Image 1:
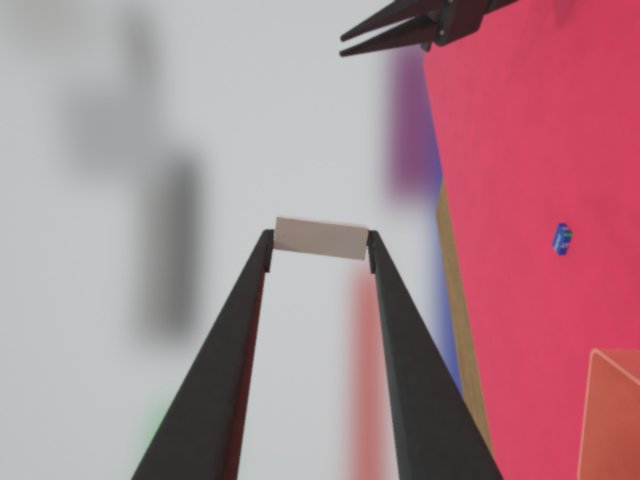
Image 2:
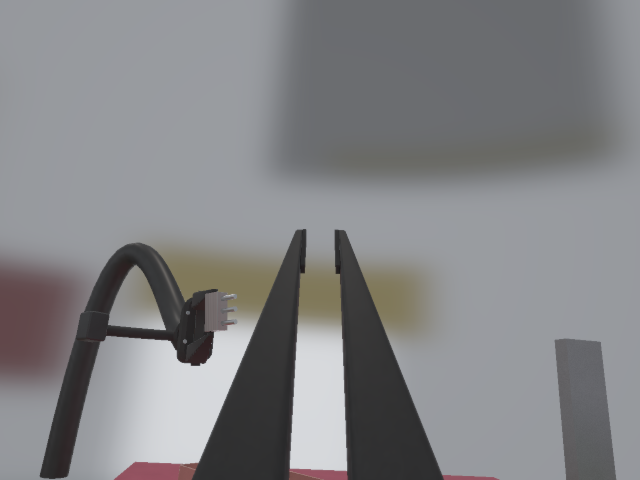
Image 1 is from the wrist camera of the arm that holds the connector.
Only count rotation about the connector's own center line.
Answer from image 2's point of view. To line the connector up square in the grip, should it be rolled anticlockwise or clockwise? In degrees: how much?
clockwise, 7°

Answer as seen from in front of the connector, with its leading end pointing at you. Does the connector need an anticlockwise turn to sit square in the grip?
no

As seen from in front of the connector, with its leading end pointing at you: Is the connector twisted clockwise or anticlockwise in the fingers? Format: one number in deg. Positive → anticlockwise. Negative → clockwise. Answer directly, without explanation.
+7

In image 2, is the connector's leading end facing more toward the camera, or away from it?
toward

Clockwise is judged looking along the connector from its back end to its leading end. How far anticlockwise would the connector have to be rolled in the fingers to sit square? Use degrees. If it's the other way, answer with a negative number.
+7
